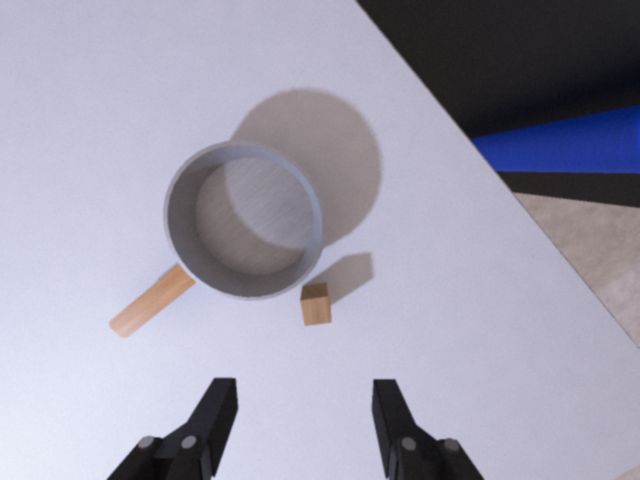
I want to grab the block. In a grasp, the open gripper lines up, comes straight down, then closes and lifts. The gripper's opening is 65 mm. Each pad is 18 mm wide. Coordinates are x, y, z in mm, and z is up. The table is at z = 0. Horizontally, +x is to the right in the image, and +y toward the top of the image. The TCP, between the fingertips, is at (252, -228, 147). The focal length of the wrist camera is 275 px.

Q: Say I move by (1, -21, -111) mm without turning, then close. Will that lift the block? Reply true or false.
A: false

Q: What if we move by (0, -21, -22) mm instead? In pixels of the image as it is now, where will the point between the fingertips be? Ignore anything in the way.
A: (307, 394)

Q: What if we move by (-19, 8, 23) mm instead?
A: (251, 423)

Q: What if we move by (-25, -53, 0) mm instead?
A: (259, 476)

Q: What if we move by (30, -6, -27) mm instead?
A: (358, 364)

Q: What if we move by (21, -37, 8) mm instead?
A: (346, 468)

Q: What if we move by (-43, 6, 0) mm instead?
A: (213, 383)

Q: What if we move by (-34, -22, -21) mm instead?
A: (249, 396)

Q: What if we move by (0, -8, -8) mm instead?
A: (305, 394)
